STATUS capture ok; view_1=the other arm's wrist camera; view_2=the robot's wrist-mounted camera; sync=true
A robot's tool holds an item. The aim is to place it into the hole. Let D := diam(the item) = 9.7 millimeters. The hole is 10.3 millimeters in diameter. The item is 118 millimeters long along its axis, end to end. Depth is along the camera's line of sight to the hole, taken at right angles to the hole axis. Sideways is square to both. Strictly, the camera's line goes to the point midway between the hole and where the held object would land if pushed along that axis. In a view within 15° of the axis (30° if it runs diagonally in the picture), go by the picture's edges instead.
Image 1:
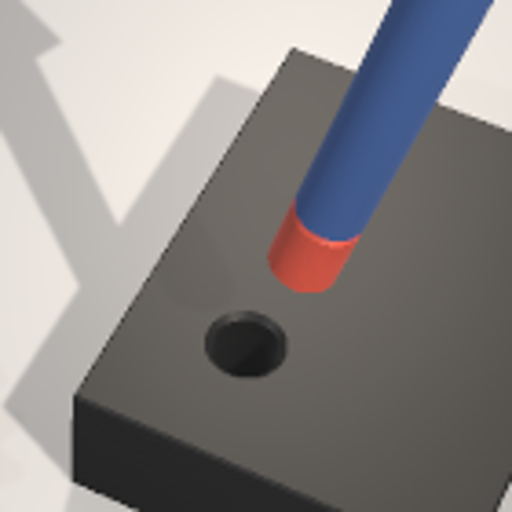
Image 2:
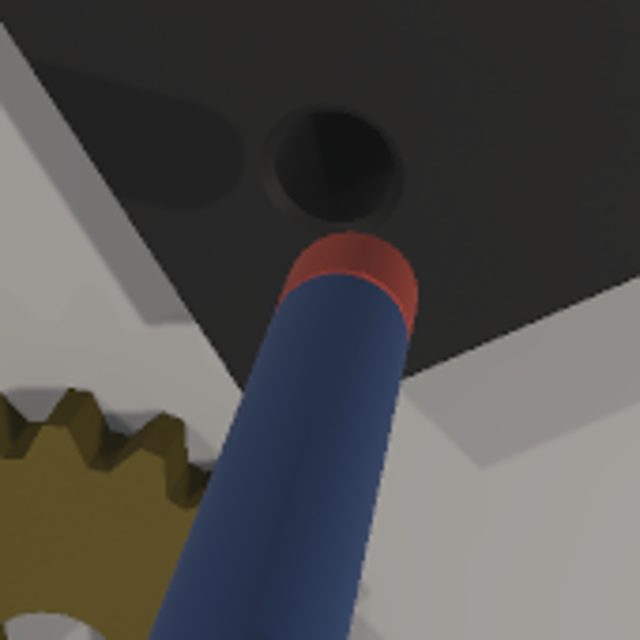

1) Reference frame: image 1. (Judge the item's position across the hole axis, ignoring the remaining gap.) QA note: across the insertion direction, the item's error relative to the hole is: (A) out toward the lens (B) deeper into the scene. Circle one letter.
A
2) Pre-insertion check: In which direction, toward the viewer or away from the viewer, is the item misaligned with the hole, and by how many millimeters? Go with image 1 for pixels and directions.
Toward the viewer, 4 mm
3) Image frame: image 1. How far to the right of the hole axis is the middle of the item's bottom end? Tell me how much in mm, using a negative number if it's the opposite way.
6
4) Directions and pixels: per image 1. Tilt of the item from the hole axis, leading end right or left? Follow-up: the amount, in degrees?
left, 12°
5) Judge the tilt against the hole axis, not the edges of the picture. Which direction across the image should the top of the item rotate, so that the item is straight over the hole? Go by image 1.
Left
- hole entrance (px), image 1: (246, 344)
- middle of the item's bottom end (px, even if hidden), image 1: (300, 267)
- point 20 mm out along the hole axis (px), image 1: (260, 256)
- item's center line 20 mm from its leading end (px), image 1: (353, 167)
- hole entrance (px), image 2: (332, 171)
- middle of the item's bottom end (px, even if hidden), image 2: (353, 290)
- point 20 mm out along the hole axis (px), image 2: (275, 271)
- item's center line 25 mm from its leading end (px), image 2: (321, 400)
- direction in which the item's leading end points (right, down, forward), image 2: [-0.10, -0.26, 0.96]
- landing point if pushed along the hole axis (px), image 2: (414, 166)
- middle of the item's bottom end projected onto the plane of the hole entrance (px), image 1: (279, 374)
